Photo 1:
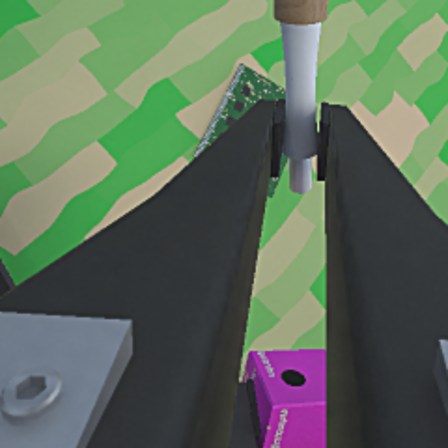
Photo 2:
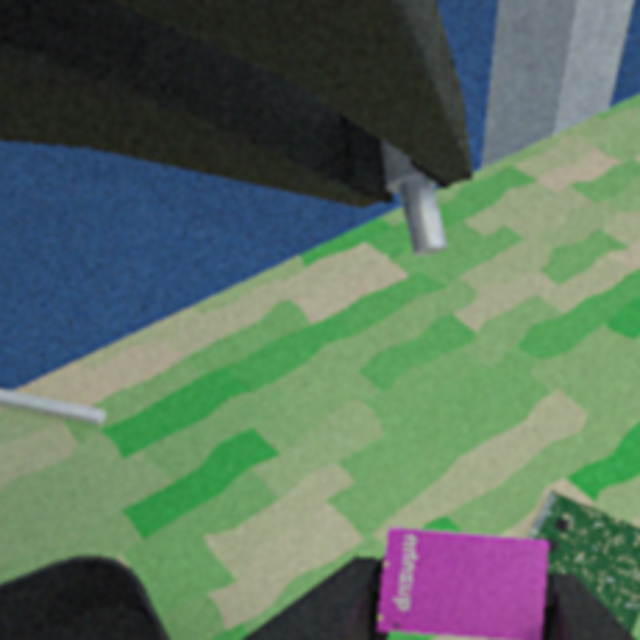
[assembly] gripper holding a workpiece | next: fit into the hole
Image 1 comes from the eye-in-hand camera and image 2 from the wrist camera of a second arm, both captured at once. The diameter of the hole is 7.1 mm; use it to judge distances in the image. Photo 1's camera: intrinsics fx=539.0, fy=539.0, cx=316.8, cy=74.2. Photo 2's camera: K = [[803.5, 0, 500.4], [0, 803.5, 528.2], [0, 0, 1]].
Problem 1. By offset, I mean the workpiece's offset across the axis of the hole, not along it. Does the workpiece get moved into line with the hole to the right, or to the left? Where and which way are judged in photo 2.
right
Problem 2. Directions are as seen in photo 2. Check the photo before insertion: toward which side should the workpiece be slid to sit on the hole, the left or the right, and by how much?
The right, 8.0 mm
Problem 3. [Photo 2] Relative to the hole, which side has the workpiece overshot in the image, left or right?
Left
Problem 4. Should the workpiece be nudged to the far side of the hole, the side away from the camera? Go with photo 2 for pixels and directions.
No
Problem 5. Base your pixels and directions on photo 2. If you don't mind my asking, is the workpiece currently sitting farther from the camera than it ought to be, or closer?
farther
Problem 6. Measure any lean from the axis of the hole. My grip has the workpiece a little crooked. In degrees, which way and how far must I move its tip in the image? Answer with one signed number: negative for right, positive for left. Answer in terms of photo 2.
19°
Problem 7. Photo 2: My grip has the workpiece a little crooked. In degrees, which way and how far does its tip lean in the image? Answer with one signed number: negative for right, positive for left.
-19°
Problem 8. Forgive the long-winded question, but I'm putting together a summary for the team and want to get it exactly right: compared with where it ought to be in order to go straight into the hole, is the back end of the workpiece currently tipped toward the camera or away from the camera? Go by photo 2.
Toward
